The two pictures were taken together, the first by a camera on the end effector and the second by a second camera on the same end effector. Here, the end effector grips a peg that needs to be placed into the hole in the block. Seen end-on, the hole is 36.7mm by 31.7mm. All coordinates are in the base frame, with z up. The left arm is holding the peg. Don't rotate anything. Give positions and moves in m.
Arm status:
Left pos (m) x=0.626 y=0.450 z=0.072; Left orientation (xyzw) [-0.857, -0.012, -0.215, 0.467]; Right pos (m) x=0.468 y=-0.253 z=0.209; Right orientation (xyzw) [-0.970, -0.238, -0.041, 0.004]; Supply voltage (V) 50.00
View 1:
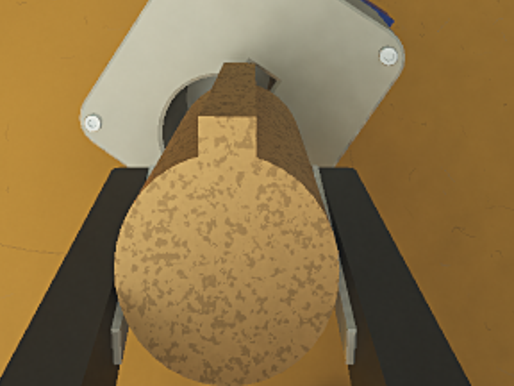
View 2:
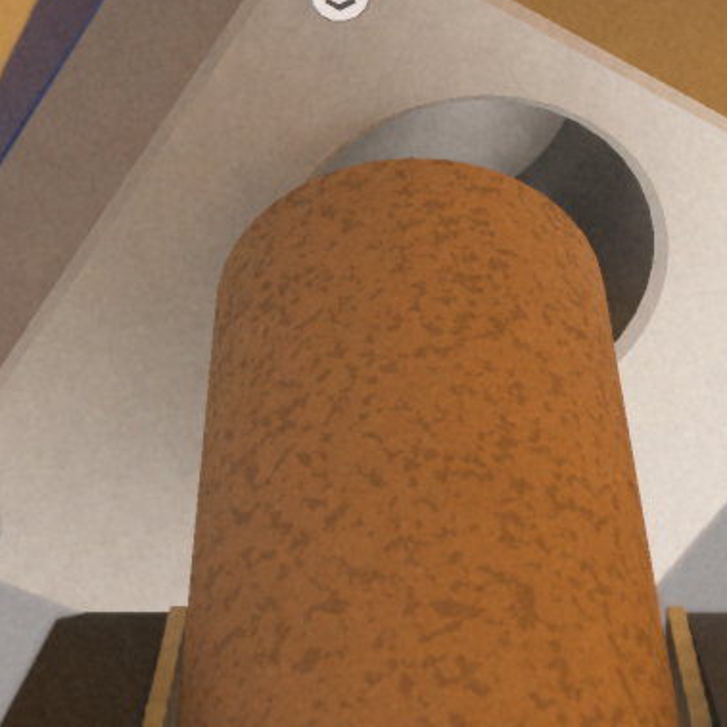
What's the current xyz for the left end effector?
x=0.626 y=0.450 z=0.072
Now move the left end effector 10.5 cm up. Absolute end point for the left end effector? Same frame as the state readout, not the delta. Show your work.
Now at x=0.626 y=0.450 z=0.072
Move by x=0.000 y=0.000 z=0.105
x: 0.626 + 0.000 = 0.626
y: 0.450 + 0.000 = 0.450
z: 0.072 + 0.105 = 0.177
=> x=0.626 y=0.450 z=0.177
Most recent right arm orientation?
[-0.970, -0.238, -0.041, 0.004]
